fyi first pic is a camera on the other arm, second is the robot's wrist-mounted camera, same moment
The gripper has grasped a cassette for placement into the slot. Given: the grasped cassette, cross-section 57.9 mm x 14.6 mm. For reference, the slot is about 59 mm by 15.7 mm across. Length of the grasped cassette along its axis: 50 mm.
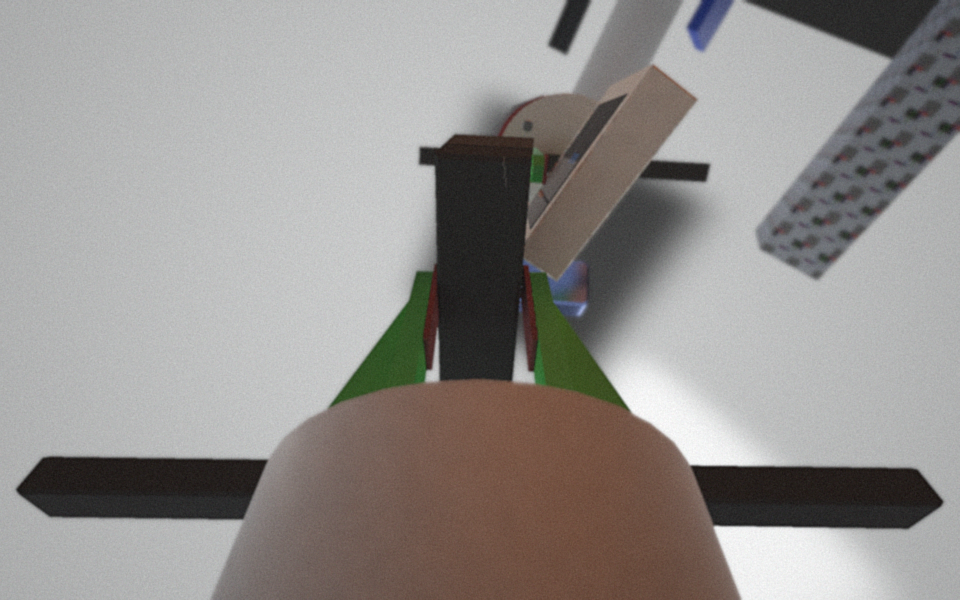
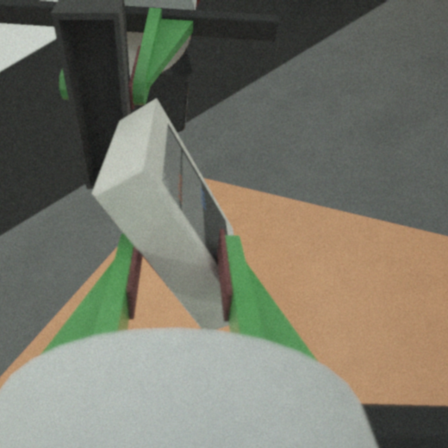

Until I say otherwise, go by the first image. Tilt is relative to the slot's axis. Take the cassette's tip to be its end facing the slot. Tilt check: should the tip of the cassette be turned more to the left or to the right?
left

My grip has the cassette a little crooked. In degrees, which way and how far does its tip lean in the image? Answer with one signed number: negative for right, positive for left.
-4.3°

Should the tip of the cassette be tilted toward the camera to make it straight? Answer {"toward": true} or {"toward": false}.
{"toward": false}

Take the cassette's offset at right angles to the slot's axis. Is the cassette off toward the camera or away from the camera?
toward the camera

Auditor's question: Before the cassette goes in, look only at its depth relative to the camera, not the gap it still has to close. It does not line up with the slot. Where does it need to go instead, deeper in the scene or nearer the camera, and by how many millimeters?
Deeper in the scene, 16.1 mm

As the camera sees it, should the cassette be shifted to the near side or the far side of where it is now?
the far side

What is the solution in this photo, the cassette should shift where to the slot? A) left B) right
A
